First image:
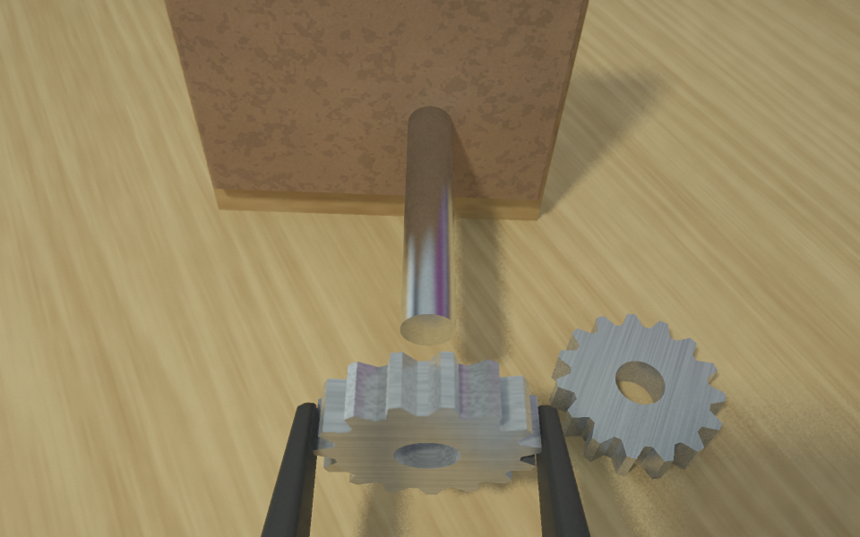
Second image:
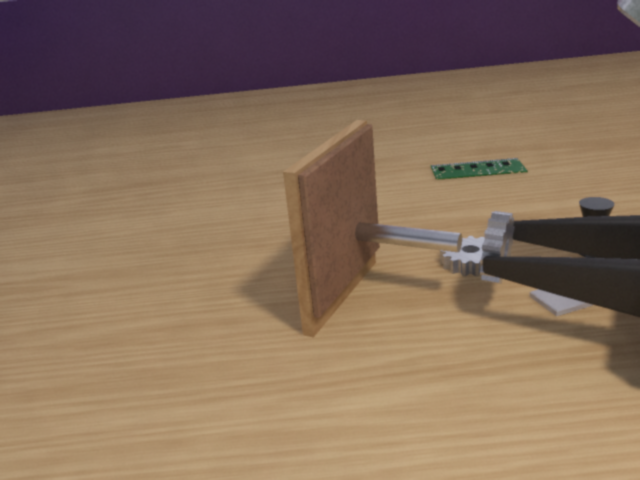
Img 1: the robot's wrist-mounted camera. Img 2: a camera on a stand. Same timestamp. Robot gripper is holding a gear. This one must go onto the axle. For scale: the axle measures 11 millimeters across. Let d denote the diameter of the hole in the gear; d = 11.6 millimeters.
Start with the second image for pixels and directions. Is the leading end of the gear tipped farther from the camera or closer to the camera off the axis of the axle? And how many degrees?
Closer, 1°
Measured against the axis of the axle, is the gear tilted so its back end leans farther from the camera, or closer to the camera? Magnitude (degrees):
Farther, 1°
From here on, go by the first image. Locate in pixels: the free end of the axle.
(428, 330)
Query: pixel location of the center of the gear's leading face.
(427, 404)
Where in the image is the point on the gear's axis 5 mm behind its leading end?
(427, 430)
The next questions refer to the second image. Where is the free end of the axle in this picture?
(459, 242)
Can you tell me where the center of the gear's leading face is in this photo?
(488, 246)
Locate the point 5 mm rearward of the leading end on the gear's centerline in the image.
(498, 247)
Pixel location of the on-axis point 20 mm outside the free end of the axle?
(495, 247)
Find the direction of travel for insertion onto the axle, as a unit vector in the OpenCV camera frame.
[-0.89, -0.11, 0.43]
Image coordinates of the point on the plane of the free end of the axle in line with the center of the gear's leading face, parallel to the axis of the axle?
(459, 242)
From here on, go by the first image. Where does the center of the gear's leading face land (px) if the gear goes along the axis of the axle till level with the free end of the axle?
(428, 329)
